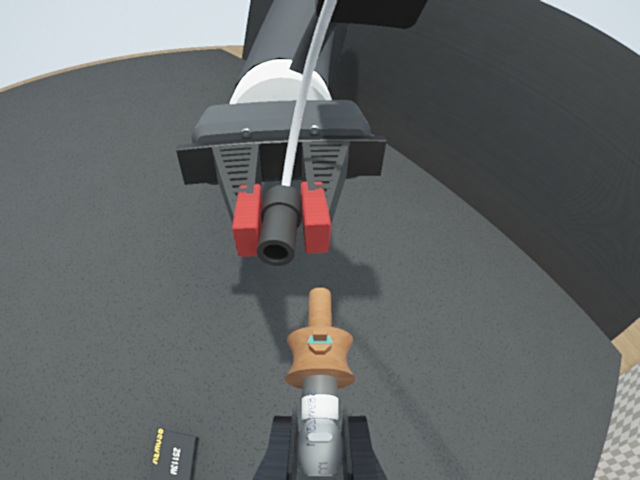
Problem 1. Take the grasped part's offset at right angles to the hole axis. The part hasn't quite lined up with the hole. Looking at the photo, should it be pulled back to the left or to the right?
It should be pulled back to the left.

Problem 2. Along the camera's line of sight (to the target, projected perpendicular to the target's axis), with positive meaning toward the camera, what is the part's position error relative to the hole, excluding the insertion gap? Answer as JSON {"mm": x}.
{"mm": -4.9}
